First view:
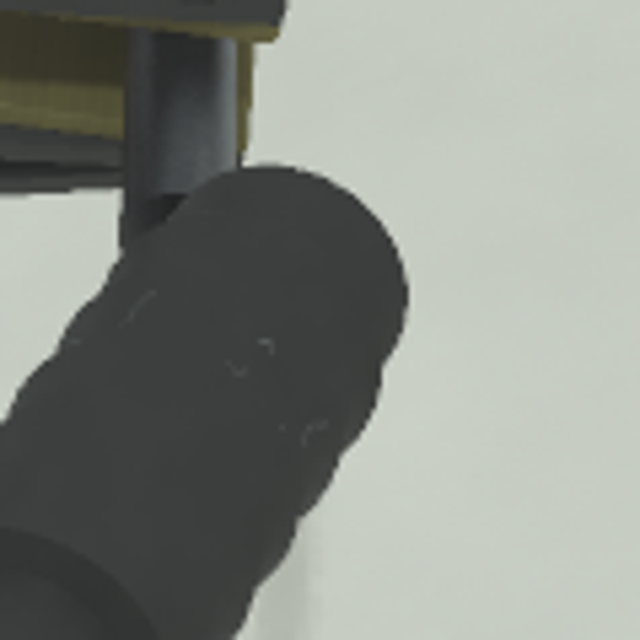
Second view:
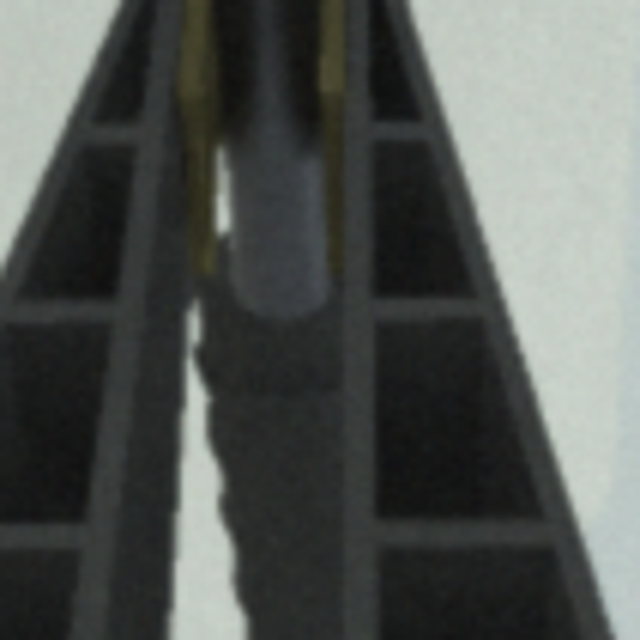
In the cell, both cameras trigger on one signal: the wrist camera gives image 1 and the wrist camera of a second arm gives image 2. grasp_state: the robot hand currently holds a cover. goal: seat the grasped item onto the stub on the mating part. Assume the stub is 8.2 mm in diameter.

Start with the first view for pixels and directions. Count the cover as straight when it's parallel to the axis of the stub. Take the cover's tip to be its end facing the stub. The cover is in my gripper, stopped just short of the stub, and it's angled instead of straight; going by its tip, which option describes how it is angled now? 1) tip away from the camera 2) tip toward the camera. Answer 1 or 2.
1
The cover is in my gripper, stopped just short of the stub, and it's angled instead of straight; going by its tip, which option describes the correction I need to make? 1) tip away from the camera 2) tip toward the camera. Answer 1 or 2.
2
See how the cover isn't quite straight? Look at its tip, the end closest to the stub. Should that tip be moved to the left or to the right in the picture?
Left
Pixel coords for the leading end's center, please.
[281, 285]
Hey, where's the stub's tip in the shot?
[177, 238]
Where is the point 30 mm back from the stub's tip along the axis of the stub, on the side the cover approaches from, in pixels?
[169, 566]
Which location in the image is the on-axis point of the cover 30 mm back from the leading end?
[109, 534]
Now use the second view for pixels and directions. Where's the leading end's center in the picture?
[292, 250]
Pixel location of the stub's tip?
[282, 281]
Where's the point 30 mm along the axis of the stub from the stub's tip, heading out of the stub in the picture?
[294, 500]
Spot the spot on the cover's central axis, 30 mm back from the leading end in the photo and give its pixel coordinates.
[338, 551]
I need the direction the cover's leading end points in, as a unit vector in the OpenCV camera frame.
[-0.14, -0.93, -0.33]
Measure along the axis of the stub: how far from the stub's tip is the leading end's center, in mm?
4.1 mm
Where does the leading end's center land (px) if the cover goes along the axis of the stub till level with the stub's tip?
[290, 217]
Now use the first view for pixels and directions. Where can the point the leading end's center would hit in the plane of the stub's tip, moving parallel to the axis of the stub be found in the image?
[280, 243]
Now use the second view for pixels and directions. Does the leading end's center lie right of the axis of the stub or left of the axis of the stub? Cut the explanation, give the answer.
Right
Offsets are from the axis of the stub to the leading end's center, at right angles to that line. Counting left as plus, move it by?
0.9 mm
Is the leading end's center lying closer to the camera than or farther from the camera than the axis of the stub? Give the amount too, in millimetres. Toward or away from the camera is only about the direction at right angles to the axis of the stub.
Farther, 7.2 mm
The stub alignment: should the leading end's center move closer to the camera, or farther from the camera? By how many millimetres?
Closer, 7.2 mm
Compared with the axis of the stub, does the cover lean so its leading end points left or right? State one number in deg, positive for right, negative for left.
-5
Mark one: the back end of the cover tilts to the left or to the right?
right
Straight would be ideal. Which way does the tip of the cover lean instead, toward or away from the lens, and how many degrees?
Away from the lens, 24°
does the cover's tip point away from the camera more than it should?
yes
